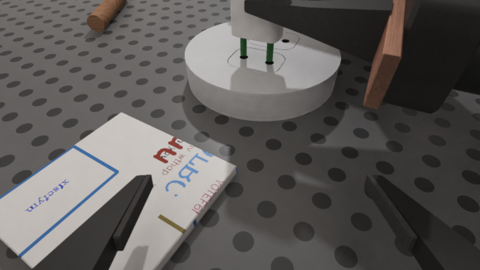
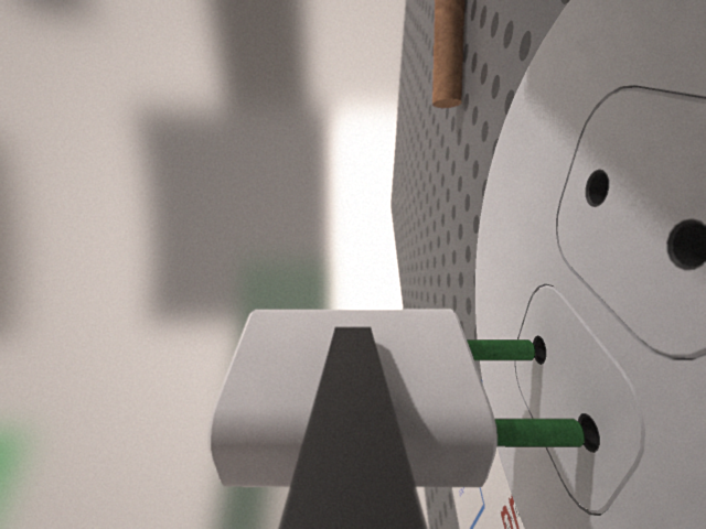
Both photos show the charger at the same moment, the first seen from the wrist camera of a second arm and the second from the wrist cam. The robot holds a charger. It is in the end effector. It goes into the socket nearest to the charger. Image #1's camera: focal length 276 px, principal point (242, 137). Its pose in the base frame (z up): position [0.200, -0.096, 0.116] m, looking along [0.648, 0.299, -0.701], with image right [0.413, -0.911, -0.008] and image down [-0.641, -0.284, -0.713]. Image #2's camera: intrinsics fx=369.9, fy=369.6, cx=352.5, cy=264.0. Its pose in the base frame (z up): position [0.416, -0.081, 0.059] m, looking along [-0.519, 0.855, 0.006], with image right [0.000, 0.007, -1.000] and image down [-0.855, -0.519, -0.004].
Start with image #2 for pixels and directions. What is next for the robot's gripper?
It's lined up and straight, so guide it straight in.
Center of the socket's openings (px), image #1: (256, 59)
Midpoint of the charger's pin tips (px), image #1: (256, 57)
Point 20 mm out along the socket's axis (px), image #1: (257, 31)
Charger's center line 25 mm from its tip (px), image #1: (257, 21)
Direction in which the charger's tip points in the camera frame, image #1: [0.01, 0.71, 0.71]
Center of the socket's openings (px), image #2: (560, 386)
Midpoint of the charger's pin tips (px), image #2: (552, 386)
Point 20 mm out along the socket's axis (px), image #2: (453, 385)
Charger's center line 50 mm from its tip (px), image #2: (285, 386)
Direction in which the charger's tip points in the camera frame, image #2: [1.00, 0.00, -0.01]
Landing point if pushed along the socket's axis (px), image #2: (560, 386)
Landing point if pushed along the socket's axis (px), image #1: (256, 59)
